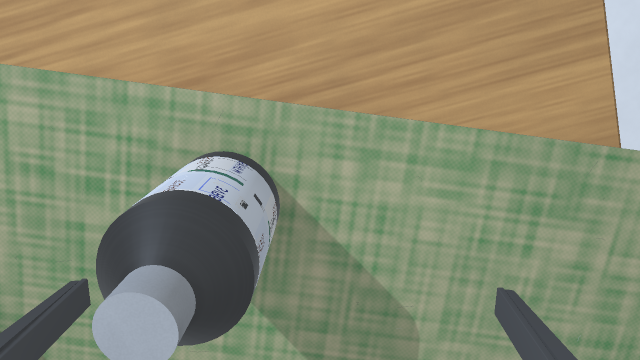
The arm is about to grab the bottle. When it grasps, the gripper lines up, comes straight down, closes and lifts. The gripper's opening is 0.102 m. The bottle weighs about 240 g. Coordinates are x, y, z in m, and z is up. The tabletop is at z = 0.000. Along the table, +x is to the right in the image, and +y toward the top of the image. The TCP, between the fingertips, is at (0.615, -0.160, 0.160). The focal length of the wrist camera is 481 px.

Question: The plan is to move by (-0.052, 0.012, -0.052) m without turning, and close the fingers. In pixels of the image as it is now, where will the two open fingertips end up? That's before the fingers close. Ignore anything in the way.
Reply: (12, 188) and (298, 193)

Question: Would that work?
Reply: No.
